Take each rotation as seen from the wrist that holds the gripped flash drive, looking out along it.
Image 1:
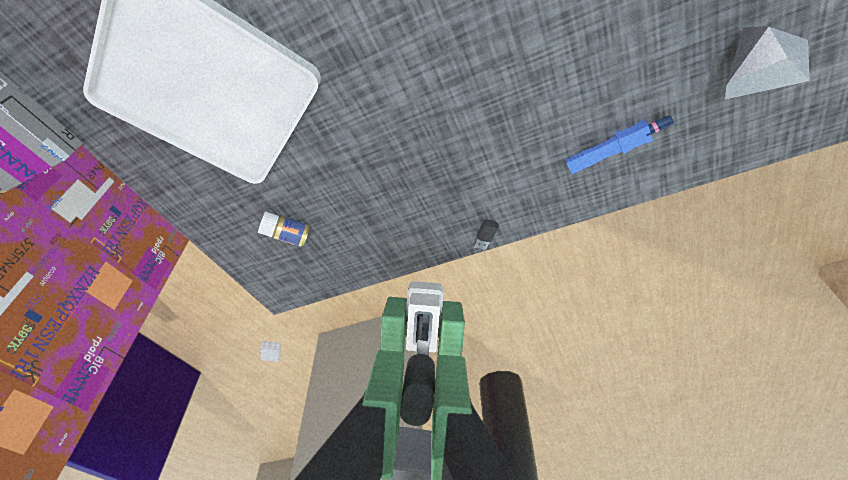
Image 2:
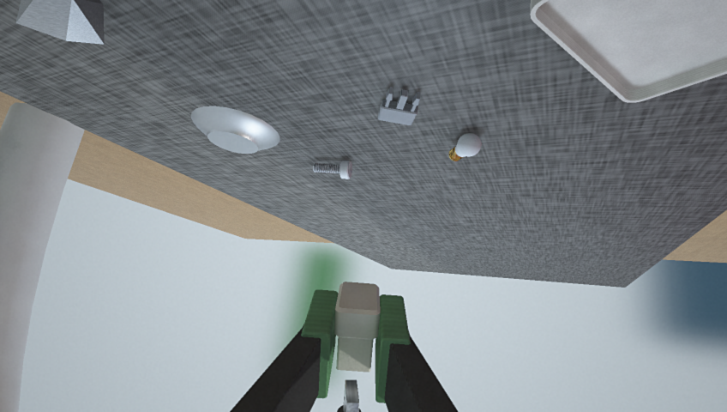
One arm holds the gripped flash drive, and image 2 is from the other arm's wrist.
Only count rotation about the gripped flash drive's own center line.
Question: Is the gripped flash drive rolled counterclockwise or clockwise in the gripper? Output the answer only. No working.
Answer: Clockwise
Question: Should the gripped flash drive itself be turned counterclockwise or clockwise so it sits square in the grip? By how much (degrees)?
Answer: Counterclockwise, 7°
